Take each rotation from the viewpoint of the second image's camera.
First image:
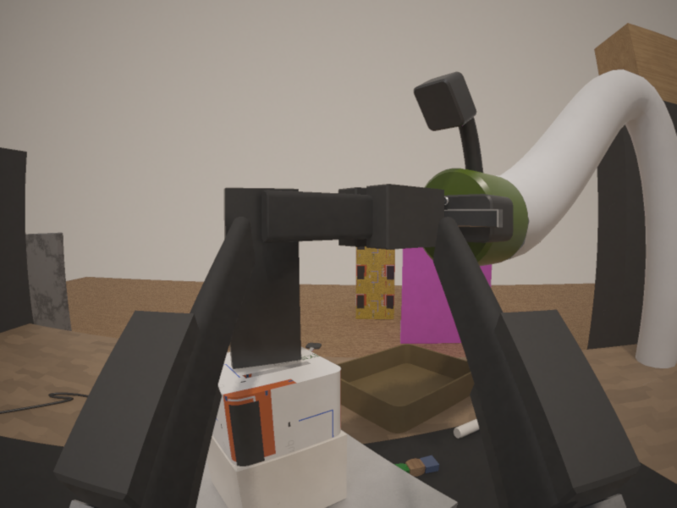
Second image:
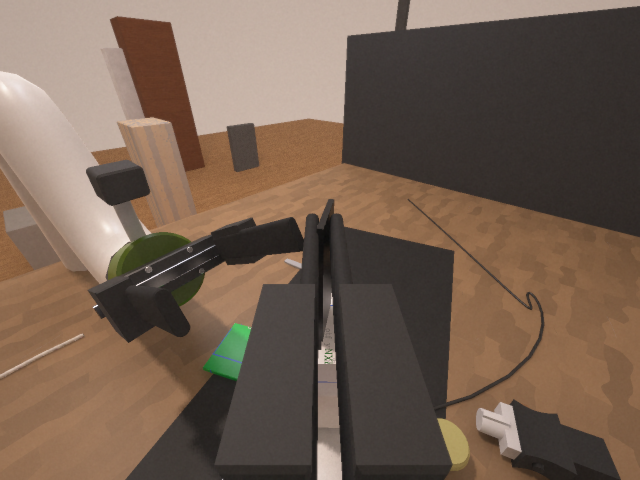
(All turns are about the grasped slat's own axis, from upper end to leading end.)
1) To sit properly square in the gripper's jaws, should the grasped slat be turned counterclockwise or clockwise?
counterclockwise

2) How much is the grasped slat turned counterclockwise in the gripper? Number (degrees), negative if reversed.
-11
